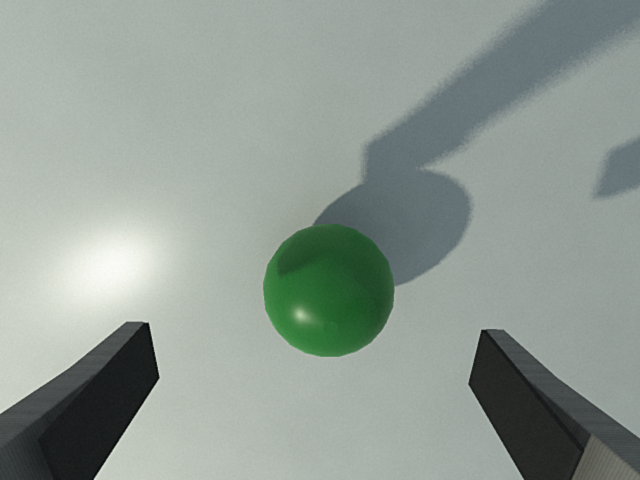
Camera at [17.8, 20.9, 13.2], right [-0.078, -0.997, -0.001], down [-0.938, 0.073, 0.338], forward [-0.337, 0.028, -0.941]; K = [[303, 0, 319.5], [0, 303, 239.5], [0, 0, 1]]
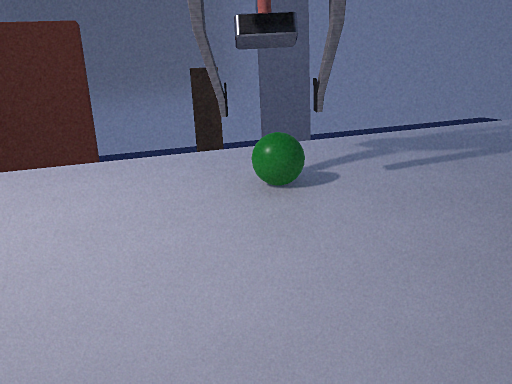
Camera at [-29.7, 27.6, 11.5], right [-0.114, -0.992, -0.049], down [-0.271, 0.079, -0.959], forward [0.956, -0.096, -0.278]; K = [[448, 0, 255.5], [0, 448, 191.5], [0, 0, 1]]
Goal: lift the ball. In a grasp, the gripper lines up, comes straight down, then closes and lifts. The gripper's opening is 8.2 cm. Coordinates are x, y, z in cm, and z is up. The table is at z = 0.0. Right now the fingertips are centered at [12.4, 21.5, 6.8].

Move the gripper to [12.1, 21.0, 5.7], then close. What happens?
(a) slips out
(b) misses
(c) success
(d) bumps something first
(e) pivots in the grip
b

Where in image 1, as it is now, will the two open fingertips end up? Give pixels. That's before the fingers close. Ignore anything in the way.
[193, 335] and [471, 341]

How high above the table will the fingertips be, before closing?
5.7 cm

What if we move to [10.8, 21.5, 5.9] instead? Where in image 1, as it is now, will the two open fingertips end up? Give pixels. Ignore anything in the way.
[184, 374] and [454, 380]

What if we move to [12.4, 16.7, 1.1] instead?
[332, 252] and [522, 257]

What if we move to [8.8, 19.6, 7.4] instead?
[245, 467] and [539, 472]

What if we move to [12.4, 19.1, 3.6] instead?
[268, 285] and [499, 290]

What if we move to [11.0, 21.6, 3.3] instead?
[210, 319] and [425, 323]

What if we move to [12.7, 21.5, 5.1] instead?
[180, 305] and [448, 311]

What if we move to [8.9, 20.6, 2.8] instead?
[246, 354] and [442, 358]
